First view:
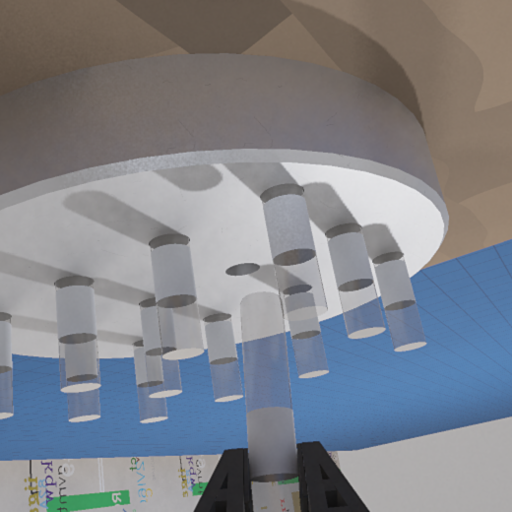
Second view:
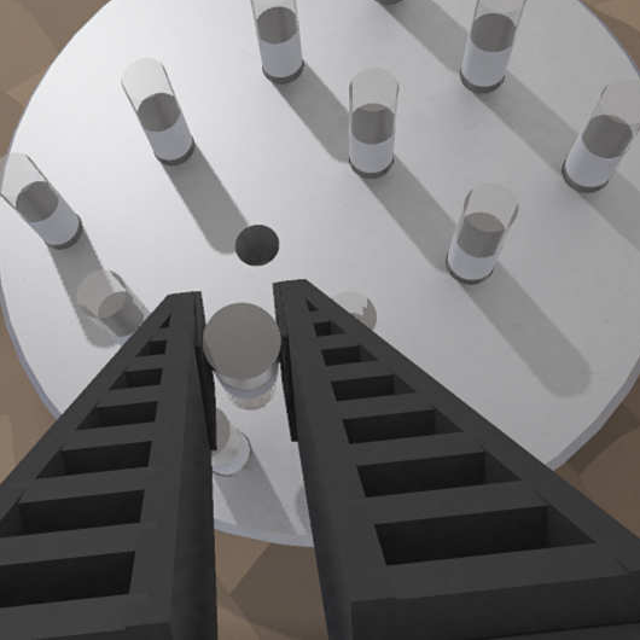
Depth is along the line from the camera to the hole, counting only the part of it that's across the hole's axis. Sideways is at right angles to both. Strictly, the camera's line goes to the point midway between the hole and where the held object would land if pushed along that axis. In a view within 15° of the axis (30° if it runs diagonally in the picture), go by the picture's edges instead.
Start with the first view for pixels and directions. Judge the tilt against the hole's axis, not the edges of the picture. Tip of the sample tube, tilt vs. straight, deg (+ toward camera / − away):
-7°
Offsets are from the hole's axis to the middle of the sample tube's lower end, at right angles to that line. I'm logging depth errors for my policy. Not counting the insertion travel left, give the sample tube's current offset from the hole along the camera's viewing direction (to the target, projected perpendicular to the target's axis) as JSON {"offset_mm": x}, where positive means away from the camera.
{"offset_mm": -36.1}
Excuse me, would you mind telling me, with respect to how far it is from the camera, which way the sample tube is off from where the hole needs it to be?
Too near the camera
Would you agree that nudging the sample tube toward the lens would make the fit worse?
Yes
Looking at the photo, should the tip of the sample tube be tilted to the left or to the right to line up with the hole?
To the left.
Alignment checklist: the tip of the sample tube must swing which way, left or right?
left
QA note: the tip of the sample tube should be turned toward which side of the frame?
Left
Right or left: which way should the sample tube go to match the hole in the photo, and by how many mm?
Left, 3.3 mm
